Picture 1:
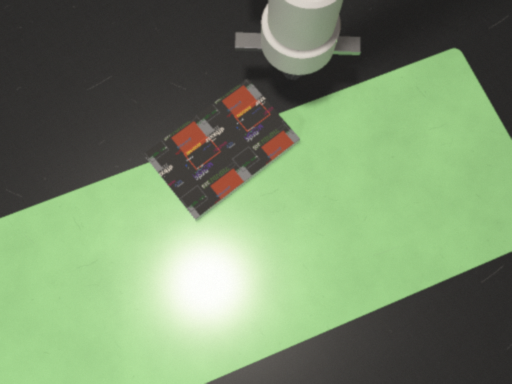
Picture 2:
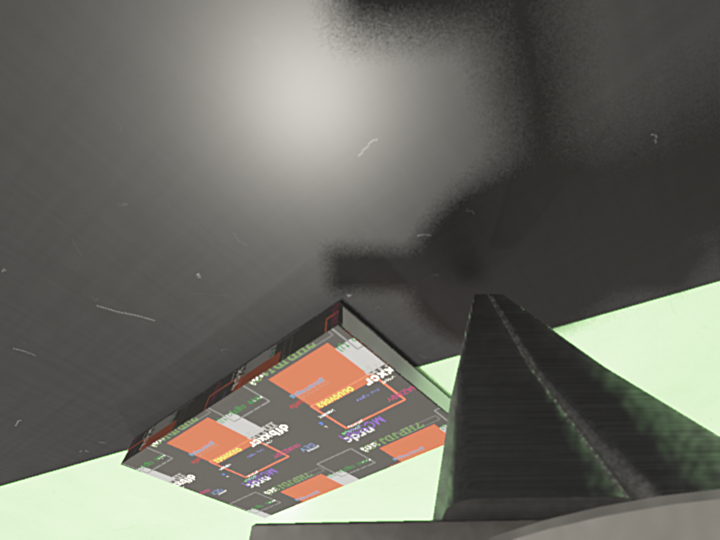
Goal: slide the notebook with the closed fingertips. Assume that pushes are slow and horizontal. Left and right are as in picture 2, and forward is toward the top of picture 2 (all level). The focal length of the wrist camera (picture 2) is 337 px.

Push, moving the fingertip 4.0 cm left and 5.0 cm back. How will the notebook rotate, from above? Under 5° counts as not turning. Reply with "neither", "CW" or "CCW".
neither
